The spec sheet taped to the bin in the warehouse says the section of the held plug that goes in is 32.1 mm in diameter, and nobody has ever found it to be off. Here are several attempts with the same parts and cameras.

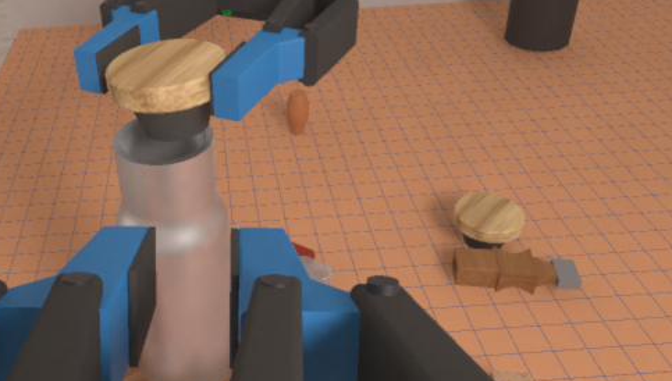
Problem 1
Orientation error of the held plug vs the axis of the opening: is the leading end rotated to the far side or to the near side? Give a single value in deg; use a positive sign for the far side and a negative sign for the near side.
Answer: -2
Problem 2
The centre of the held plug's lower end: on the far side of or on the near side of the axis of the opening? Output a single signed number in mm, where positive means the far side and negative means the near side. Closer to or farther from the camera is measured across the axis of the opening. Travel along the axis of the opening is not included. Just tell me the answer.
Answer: 1
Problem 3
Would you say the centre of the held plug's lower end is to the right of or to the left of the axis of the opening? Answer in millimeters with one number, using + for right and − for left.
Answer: 6
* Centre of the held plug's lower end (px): [176, 124]
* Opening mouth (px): [163, 137]
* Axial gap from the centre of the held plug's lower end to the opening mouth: 4 mm

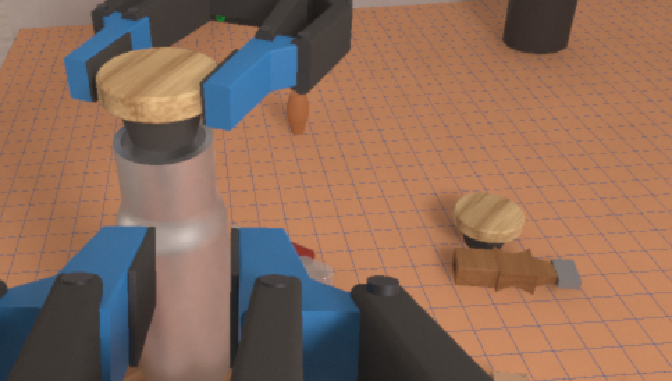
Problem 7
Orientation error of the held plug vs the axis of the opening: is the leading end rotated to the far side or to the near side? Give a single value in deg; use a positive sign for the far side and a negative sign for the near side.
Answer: -1
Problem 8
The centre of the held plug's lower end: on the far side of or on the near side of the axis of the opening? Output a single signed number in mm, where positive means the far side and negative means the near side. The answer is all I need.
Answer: -2
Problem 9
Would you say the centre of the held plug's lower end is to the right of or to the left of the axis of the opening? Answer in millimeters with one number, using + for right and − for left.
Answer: 0
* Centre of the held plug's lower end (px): [162, 133]
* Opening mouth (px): [163, 137]
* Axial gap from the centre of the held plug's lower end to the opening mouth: 3 mm

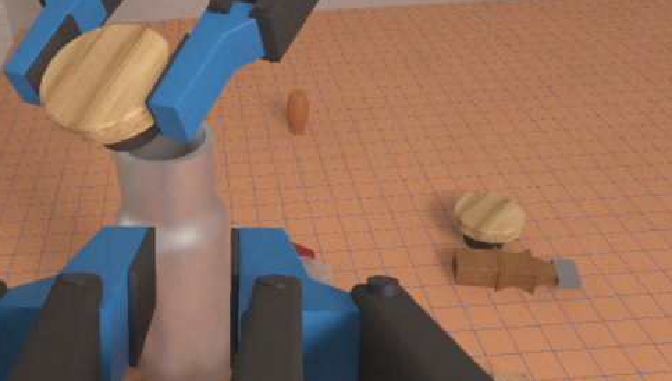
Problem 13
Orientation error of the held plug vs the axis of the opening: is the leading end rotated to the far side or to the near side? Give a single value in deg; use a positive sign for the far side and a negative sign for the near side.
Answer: 19
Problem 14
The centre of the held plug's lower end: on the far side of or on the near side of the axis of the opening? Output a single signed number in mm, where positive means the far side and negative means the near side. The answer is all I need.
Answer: -16
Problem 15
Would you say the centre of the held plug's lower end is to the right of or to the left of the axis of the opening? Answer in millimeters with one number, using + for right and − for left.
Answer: -11
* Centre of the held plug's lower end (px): [130, 122]
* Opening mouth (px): [163, 137]
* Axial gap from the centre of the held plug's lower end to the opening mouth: 17 mm

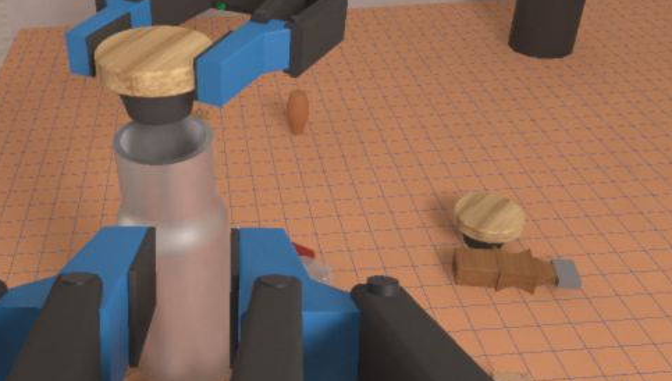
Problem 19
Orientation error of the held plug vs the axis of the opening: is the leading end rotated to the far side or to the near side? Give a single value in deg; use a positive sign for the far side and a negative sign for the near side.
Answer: 0
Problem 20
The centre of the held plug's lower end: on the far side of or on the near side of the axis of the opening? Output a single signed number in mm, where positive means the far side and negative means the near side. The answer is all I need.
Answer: 11
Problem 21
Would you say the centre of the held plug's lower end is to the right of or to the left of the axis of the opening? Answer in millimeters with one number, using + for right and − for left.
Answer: 0
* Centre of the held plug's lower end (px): [159, 109]
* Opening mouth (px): [163, 137]
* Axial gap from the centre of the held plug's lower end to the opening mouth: 6 mm

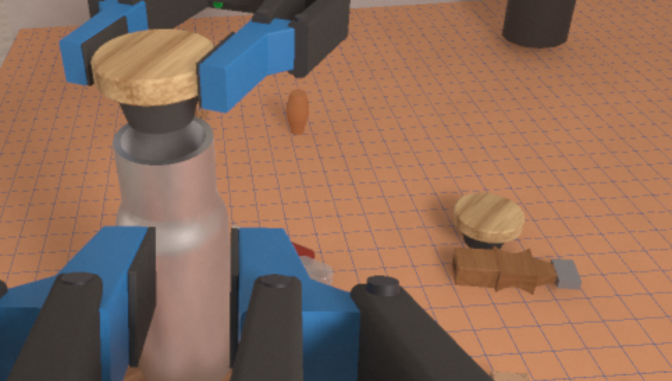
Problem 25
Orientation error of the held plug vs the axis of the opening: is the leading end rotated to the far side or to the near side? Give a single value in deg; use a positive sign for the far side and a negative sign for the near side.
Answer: 0
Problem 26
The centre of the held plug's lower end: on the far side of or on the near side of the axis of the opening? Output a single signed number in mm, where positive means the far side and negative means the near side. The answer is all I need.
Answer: 0
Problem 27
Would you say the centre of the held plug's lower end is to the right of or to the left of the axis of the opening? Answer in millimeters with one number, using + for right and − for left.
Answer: 0
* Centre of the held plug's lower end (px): [161, 116]
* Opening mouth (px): [163, 137]
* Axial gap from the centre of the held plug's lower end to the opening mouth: 9 mm

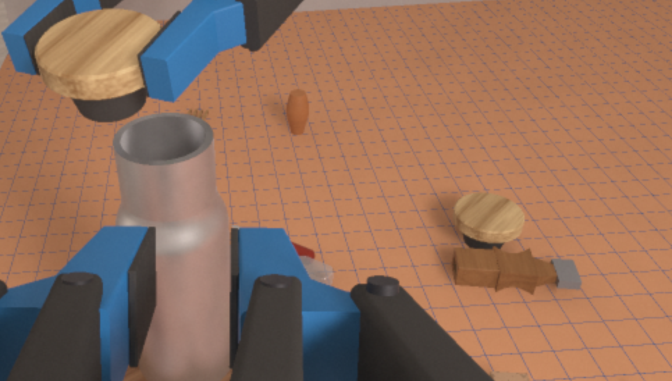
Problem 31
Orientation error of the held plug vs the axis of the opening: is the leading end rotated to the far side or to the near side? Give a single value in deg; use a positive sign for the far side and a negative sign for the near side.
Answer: 8
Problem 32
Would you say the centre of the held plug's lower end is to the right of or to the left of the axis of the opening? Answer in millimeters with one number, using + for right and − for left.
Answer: -17
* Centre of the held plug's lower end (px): [112, 101]
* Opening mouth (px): [163, 137]
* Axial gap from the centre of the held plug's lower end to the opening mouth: 17 mm

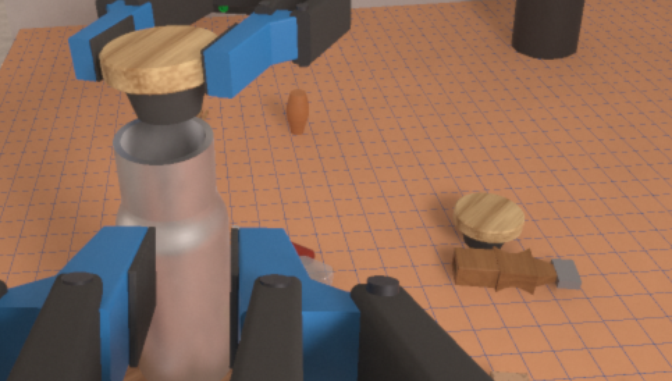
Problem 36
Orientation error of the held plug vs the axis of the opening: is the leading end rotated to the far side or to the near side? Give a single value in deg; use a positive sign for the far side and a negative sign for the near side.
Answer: -4
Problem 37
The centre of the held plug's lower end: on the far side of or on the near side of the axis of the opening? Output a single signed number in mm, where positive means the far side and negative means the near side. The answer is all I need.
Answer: 5
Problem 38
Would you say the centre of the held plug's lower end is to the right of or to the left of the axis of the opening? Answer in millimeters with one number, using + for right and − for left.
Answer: 3
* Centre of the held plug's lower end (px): [169, 110]
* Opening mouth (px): [163, 137]
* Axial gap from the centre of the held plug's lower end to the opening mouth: 9 mm
